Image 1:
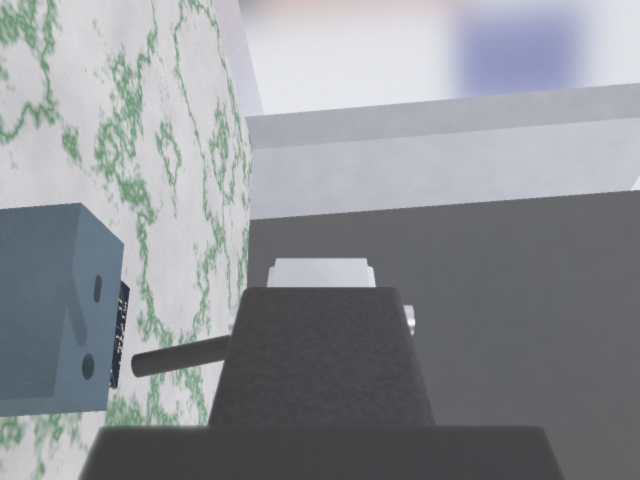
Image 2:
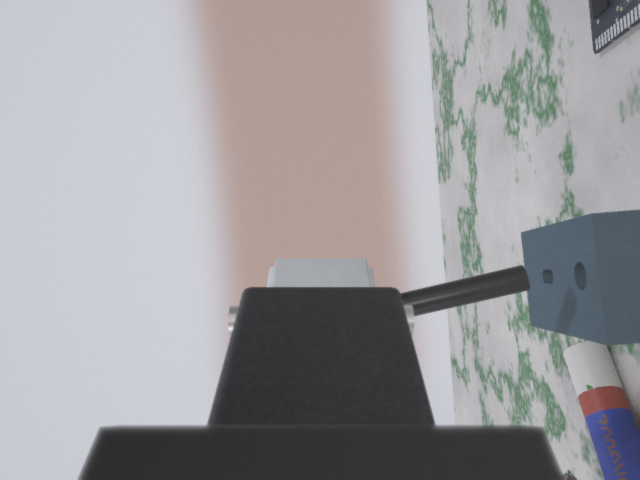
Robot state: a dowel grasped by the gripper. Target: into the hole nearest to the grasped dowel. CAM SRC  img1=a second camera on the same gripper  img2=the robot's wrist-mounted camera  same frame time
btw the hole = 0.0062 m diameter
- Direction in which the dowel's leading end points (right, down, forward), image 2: [0.96, -0.24, -0.12]
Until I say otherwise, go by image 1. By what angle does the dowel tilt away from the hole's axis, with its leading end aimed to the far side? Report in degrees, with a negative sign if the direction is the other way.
8
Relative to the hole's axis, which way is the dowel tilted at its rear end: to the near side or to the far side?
Near side
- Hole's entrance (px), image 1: (88, 366)
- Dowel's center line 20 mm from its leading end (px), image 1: (216, 349)
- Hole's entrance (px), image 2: (580, 276)
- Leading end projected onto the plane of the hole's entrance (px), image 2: (580, 273)
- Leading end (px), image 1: (137, 365)
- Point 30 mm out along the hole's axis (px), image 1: (212, 358)
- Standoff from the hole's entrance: 11.7 mm
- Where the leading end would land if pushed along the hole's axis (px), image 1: (89, 368)
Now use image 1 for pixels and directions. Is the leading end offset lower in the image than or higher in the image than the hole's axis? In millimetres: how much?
Lower, 0.6 mm
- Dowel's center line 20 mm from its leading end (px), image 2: (432, 298)
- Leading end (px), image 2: (525, 277)
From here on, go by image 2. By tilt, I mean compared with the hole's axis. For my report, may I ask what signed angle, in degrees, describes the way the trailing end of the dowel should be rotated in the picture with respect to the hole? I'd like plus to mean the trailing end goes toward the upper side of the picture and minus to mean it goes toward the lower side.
+9°
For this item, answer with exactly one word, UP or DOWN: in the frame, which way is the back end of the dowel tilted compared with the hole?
DOWN
